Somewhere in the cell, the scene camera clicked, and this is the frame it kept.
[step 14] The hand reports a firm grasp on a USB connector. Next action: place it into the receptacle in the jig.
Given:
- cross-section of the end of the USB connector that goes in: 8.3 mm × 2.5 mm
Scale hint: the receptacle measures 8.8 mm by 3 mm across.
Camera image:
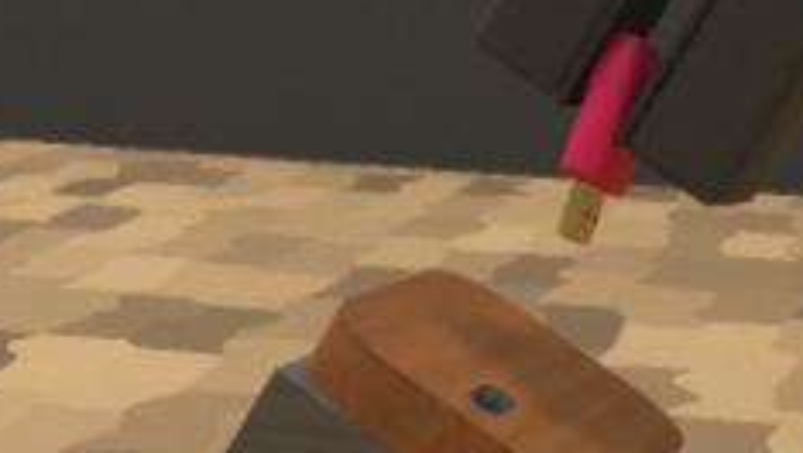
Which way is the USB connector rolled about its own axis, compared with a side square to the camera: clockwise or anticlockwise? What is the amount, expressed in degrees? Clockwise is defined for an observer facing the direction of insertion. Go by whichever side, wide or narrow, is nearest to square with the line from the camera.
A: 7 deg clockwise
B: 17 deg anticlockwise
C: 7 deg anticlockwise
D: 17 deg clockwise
D
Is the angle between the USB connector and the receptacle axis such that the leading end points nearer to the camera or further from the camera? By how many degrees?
Nearer, 16 deg
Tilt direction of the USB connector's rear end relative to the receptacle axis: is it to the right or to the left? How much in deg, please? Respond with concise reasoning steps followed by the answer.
Leading end at (572, 241)
20 mm back along its center line: (626, 82)
If it were straight, that would be at (660, 99)
The difference has a component of 37.8 px to the left
At about 8.47 px/mm, that's 37.8 / 8.47 = 4.5 mm
Its rear end leans asin(4.5 / 20) = 13° that way, so its leading end points to the right
=> Left, 13 deg
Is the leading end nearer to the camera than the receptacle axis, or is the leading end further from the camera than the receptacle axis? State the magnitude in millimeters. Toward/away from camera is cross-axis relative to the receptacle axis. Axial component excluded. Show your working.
Leading end at (572, 241), receptacle at (491, 399)
Gap along the axis ≈ 20.9 mm
Pushed straight in, it lands at (482, 386)
Its miss has a component of 6.3 px further from the camera
Scale that way ≈ 2.42 px/mm
Offset = 6.3 / 2.42 = 2.6 mm
=> Further, 2.6 mm
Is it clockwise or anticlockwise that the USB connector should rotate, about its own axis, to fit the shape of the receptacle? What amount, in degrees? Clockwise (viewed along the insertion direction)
Anticlockwise, 7 deg
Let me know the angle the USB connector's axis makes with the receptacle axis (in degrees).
21 deg
